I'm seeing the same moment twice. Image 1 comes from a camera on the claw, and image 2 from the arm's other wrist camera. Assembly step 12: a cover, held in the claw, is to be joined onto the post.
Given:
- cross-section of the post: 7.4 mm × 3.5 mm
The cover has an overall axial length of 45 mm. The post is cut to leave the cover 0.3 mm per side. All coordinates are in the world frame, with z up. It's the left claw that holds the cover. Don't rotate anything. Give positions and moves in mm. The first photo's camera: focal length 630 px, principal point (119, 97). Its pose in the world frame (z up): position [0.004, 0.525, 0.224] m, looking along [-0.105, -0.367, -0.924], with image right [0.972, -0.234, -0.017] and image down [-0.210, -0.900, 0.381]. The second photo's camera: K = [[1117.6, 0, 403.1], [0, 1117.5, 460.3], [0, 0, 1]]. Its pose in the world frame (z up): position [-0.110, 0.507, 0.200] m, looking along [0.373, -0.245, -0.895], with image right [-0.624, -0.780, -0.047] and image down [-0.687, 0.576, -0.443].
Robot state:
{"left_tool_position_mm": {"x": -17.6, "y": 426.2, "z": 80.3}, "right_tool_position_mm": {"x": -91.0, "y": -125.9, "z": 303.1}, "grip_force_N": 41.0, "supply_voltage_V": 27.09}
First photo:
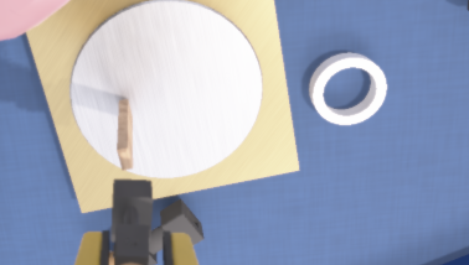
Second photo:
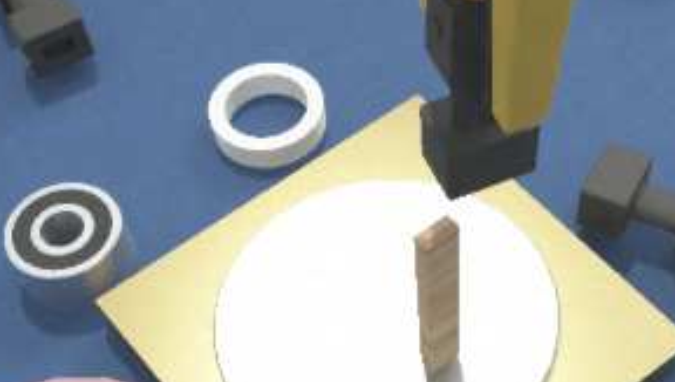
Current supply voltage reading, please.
27.09 V

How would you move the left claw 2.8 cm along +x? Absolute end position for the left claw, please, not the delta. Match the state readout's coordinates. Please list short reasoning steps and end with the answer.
Now at {"x": -17.6, "y": 426.2, "z": 80.3}
Move by {"x": 28.0, "y": 0.0, "z": 0.0}
x: -17.6 + 28.0 = 10.4
y: 426.2 + 0.0 = 426.2
z: 80.3 + 0.0 = 80.3
So: {"x": 10.4, "y": 426.2, "z": 80.3}
